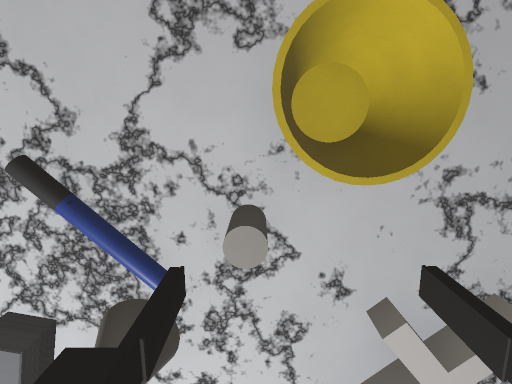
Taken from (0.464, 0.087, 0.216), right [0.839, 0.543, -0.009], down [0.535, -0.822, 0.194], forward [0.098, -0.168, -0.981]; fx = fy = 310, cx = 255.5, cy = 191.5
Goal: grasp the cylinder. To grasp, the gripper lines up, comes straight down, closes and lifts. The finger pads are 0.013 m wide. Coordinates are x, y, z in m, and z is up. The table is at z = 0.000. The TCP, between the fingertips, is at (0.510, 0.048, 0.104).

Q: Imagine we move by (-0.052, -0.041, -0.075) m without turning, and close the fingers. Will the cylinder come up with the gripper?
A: No
